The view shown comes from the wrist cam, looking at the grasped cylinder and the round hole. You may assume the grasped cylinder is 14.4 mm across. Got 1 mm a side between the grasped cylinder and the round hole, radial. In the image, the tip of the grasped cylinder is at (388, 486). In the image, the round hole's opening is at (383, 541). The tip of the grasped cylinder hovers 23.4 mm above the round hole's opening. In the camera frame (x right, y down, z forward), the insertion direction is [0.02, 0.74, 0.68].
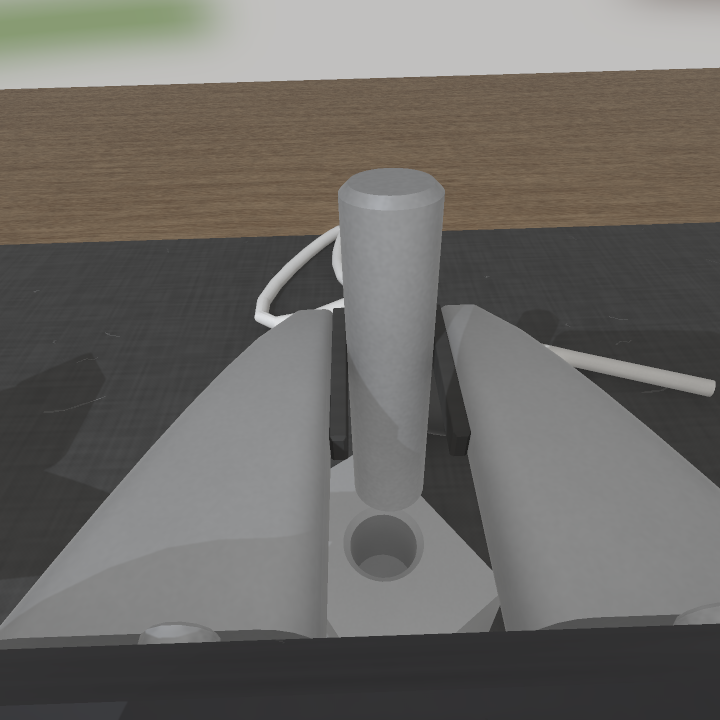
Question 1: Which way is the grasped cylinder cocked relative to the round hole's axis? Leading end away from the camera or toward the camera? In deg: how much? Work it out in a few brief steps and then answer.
If it were straight, the grasped cylinder would be seen about 34° from end-on
It's seen about 38° from end-on
Its tail end leans 38 - 34 = 4° away from the camera, so its leading end points toward the camera
Answer: Toward, 4°
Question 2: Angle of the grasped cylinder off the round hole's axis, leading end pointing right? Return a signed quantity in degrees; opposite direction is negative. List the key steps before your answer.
Leading end at (388, 486)
50 mm back along its center line: (390, 272)
If it were straight, that would be at (394, 287)
The difference has a component of 3.9 px left
At about 6.85 px/mm, that's 3.9 / 6.85 = 0.6 mm
Its tail end leans asin(0.6 / 50) = 1° that way, so its leading end points right
Answer: 1
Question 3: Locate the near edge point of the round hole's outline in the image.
(382, 574)
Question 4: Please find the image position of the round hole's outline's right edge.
(417, 542)
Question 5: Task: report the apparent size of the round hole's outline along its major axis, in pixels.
67 px
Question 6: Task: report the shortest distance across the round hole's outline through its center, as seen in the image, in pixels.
63 px
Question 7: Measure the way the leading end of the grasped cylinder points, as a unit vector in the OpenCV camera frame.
[0.03, 0.79, 0.61]
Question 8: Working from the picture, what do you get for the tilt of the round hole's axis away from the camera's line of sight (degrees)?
28°
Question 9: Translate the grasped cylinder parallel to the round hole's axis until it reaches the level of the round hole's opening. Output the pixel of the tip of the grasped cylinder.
(387, 541)
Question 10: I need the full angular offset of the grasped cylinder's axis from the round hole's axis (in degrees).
5°
